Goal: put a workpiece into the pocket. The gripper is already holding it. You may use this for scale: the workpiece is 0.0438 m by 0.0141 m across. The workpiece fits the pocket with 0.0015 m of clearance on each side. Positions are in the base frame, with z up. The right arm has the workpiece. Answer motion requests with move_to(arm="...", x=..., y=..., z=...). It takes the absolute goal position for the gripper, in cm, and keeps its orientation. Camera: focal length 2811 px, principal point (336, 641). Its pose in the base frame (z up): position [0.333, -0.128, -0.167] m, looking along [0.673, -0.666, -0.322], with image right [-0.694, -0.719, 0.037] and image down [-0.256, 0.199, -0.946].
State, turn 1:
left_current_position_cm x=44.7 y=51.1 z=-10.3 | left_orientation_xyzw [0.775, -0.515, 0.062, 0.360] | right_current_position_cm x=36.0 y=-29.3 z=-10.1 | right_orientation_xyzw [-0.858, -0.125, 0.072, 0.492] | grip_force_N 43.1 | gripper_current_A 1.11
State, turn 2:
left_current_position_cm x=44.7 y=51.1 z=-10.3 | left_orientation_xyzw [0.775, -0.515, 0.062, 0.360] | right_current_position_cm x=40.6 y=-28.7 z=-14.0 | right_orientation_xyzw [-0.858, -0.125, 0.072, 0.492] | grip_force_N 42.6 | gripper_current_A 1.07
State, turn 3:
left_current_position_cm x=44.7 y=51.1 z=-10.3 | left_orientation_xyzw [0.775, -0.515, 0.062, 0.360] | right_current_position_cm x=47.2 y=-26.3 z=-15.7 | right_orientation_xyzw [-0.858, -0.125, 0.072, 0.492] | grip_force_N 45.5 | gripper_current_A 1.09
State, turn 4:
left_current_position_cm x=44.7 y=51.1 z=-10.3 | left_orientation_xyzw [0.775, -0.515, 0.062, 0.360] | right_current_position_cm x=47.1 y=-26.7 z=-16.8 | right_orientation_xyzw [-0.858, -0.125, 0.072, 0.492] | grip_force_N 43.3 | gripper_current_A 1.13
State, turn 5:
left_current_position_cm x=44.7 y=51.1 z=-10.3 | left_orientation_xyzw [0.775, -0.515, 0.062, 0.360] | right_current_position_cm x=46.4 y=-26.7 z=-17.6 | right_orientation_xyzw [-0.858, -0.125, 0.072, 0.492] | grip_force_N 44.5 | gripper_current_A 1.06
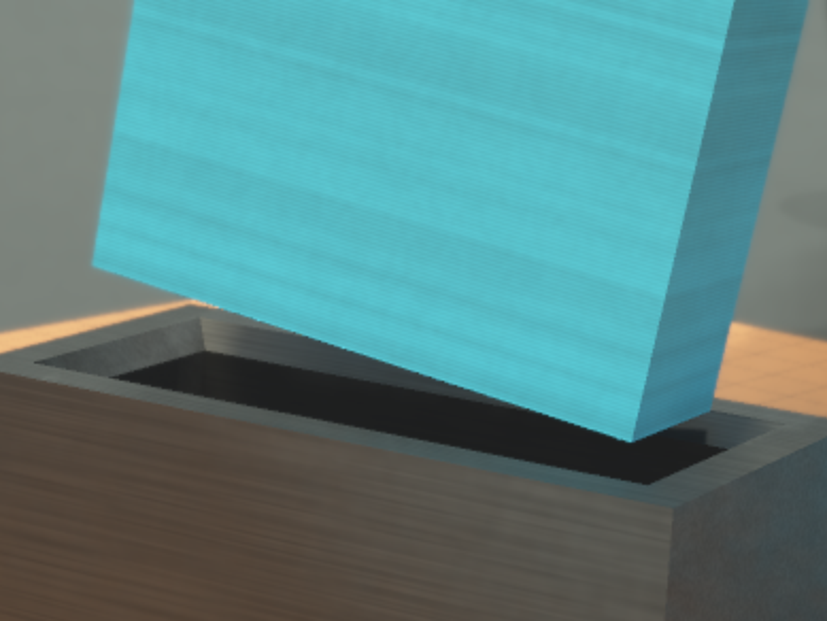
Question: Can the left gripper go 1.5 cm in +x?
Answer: move_to(arm="left", x=46.2, y=51.1, z=-10.3)
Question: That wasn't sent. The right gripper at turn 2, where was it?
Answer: x=40.6 y=-28.7 z=-14.0
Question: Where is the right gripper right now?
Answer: x=46.4 y=-26.7 z=-17.6
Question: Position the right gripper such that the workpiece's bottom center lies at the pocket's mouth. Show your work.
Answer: Now at x=46.4 y=-26.7 z=-17.6
Move by x=-0.1 y=0.1 z=-0.4
x: 46.4 - 0.1 = 46.3
y: -26.7 + 0.1 = -26.6
z: -17.6 - 0.4 = -18.0
So: move_to(arm="right", x=46.3, y=-26.6, z=-18.0)
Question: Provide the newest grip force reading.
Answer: 44.5 N
